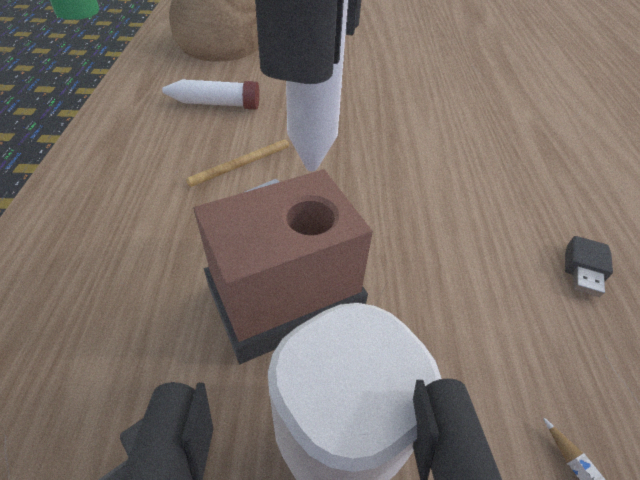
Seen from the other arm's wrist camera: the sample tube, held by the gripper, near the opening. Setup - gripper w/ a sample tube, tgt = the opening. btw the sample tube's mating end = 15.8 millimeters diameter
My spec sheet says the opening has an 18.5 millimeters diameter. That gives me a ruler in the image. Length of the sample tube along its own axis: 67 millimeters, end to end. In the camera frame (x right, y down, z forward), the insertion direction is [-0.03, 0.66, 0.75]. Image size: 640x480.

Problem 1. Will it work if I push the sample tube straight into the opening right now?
Yes. It's lined up and straight, so slide it straight in.

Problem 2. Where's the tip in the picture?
[311, 167]

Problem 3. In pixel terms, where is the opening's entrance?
[310, 214]

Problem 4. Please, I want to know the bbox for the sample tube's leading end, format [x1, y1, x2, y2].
[305, 163, 317, 171]

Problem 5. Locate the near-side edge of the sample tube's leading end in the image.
[311, 171]

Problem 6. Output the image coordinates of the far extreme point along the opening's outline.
[311, 197]

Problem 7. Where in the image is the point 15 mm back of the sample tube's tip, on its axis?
[312, 129]

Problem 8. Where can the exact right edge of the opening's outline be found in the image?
[335, 215]

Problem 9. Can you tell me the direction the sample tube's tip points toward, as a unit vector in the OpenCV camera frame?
[-0.03, 0.66, 0.75]

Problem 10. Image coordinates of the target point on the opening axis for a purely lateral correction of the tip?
[311, 167]

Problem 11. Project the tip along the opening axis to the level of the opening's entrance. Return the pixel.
[310, 214]
